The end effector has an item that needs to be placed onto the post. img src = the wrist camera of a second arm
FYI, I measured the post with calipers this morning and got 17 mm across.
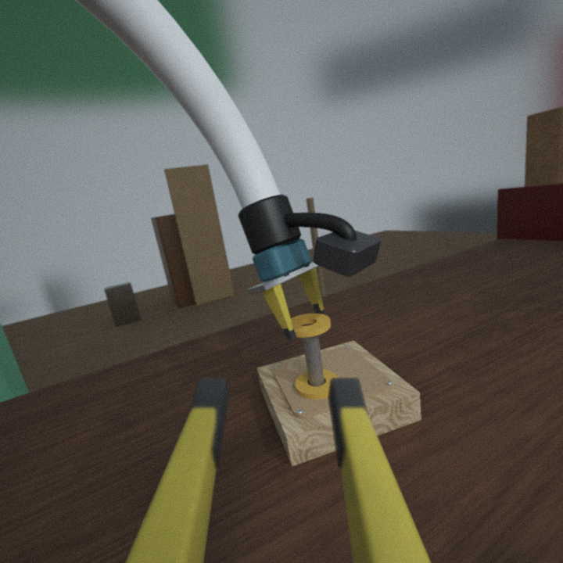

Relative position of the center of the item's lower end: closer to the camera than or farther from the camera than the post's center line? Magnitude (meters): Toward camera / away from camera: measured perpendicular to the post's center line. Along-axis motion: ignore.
Can't tell exactly from this view: somewhere between 0.0060 m closer and 0.0050 m farther. A closer look or another angle would help.

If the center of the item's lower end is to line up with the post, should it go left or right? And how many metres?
Right, 0.0012 m
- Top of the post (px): (310, 336)
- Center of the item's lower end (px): (307, 327)
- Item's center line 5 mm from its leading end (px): (307, 323)
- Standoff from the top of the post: 0.0099 m
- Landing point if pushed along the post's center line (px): (309, 336)
